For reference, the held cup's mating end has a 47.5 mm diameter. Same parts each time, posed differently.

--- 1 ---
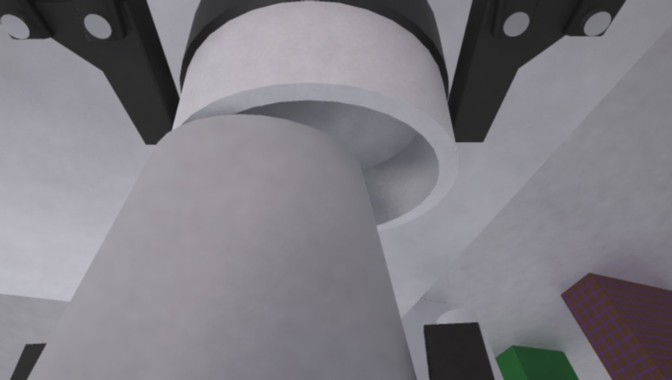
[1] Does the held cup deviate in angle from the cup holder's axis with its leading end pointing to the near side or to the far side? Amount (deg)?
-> 0 deg

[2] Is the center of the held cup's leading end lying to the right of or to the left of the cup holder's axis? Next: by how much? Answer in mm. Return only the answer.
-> left, 13 mm

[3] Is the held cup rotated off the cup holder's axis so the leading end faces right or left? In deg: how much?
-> 0 deg
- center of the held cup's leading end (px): (261, 181)
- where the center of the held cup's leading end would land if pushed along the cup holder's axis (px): (261, 178)
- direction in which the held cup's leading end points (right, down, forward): [-0.01, -0.87, 0.50]
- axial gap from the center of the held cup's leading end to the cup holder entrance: 1 mm

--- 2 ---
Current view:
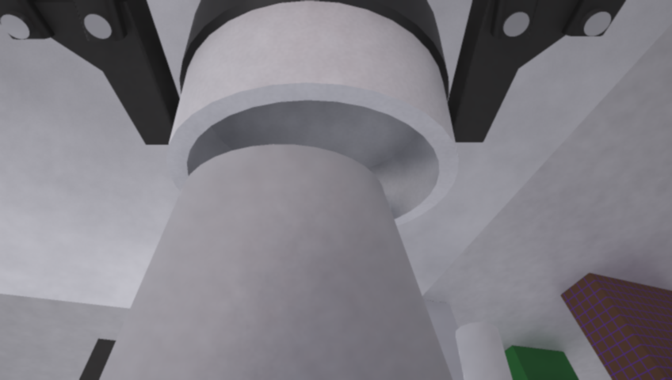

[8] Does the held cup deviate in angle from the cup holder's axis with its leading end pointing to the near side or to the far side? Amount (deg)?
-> far side, 3 deg

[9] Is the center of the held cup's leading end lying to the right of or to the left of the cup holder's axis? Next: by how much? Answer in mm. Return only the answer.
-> left, 7 mm

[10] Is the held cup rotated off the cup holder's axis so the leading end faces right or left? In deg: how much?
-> left, 2 deg
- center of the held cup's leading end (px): (286, 206)
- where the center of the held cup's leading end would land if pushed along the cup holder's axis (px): (287, 190)
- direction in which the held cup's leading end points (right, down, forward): [-0.05, -0.84, 0.54]
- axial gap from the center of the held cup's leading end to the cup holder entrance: 5 mm

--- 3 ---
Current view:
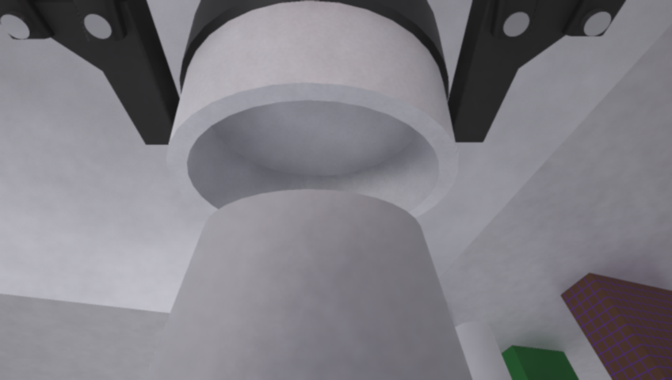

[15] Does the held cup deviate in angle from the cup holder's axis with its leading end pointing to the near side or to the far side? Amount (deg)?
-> 0 deg

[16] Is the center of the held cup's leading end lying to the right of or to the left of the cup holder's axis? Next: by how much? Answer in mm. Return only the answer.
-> 0 mm

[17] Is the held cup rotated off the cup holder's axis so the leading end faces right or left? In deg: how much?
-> 0 deg
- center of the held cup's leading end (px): (313, 242)
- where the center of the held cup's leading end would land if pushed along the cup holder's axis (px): (315, 185)
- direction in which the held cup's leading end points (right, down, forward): [-0.01, -0.87, 0.50]
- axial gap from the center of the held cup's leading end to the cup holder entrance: 15 mm

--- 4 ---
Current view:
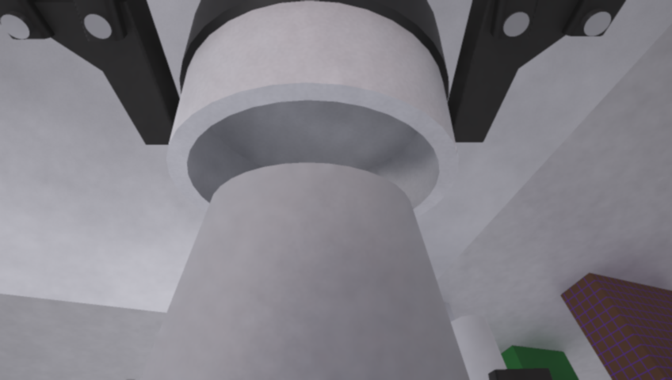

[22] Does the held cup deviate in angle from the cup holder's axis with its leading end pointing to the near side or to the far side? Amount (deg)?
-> 0 deg

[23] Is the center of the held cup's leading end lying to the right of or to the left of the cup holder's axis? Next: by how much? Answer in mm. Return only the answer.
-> left, 1 mm

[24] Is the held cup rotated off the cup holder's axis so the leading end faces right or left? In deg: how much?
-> 0 deg
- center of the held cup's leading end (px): (312, 217)
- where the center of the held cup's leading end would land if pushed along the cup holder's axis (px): (312, 192)
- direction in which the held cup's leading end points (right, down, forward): [-0.01, -0.87, 0.50]
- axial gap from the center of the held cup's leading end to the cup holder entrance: 7 mm

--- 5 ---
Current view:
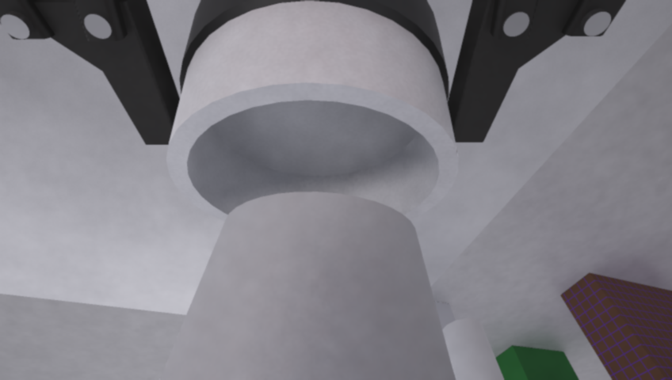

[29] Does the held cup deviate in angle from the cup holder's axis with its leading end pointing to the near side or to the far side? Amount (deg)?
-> near side, 1 deg

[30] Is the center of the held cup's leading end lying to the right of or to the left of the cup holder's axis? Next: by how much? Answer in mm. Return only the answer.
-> right, 2 mm

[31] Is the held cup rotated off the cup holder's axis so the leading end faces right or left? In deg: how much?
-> right, 3 deg
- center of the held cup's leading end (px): (320, 237)
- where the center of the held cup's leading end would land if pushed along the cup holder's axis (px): (321, 204)
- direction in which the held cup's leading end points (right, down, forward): [0.04, -0.87, 0.49]
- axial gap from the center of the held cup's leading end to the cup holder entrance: 9 mm

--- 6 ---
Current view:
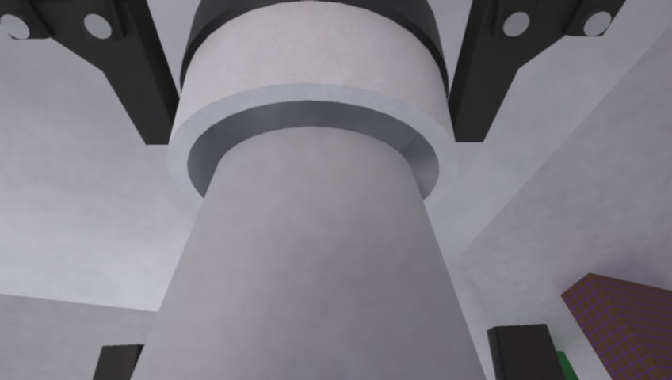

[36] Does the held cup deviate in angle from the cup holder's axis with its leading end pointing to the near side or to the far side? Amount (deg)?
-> 0 deg

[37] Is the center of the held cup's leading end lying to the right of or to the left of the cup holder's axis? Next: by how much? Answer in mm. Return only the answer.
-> 0 mm

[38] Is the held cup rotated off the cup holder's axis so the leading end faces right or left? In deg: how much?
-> 0 deg
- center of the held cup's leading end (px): (315, 188)
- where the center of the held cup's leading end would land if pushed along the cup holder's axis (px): (315, 188)
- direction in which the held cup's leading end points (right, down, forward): [-0.01, -0.87, 0.50]
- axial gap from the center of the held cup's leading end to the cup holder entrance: 0 mm

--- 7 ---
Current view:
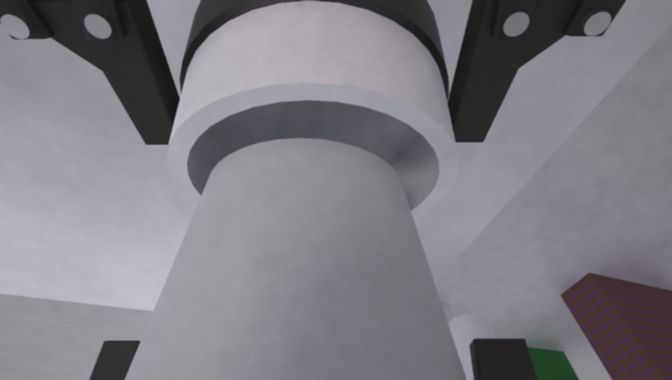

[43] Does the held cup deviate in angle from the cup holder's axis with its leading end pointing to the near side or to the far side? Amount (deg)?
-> 0 deg

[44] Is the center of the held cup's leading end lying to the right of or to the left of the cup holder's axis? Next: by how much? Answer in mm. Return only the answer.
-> left, 2 mm

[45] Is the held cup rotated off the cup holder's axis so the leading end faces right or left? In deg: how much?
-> 0 deg
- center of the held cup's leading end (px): (306, 196)
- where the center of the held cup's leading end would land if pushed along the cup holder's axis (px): (306, 193)
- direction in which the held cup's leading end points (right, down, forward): [-0.01, -0.87, 0.50]
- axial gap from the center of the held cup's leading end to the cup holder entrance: 1 mm

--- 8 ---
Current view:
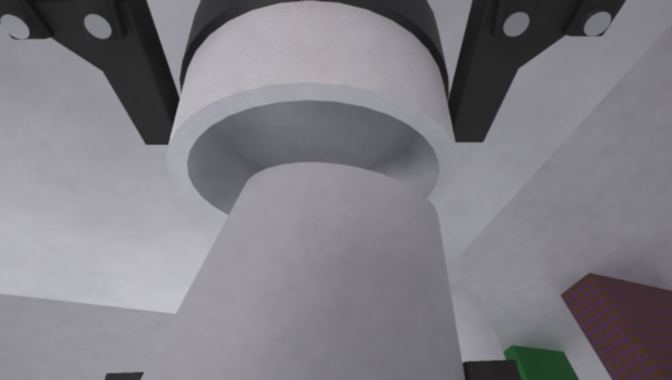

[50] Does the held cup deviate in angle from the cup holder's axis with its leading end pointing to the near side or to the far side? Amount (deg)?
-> near side, 3 deg

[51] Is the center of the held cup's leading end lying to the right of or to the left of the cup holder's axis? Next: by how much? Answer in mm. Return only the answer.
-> right, 6 mm

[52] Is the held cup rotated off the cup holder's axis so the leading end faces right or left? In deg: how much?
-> right, 10 deg
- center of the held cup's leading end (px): (339, 214)
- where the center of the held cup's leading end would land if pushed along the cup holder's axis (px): (338, 194)
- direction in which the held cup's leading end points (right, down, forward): [0.16, -0.88, 0.46]
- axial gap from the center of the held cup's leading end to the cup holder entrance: 6 mm
